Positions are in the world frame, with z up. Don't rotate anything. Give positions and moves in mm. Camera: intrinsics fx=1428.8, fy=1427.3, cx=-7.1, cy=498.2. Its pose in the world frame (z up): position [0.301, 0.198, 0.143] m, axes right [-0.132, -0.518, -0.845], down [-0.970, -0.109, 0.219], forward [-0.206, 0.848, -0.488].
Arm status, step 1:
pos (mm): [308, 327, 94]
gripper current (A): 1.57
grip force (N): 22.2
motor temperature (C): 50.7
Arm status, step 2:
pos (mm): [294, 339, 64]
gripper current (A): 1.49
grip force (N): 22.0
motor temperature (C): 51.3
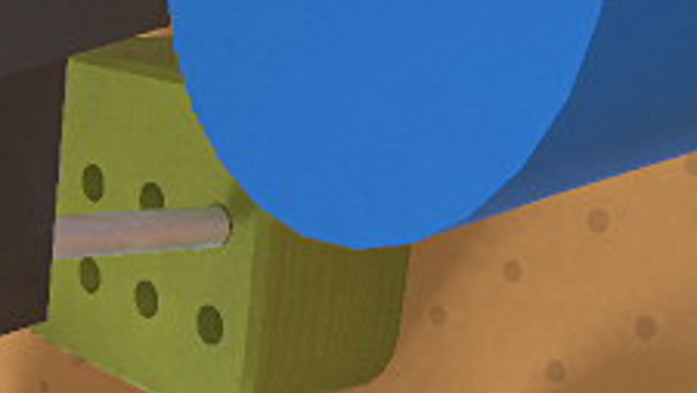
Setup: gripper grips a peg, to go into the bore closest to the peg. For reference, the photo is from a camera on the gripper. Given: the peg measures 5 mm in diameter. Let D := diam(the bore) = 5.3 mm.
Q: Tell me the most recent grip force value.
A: 22.0 N
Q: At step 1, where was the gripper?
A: [308, 327, 94]
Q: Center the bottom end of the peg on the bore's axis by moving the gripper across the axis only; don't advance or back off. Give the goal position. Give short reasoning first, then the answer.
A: Now at [294, 339, 64]
Move by [0, 2, 0]
x: 294 + 0 = 294
y: 339 + 2 = 341
z: 64 + 0 = 64
So: [294, 341, 64]
